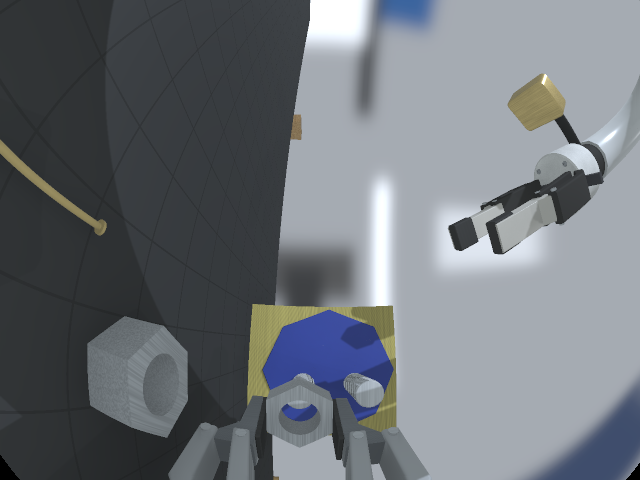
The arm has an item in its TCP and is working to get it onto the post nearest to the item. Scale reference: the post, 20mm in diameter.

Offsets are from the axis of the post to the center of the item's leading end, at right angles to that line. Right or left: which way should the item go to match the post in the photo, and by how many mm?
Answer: Left, 1.8 mm
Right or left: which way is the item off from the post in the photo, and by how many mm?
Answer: Right, 1.8 mm
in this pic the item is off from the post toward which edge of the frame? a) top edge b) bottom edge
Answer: b
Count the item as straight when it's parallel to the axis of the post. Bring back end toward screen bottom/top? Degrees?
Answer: Toward screen top, 10°
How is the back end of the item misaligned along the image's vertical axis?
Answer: Tilted down
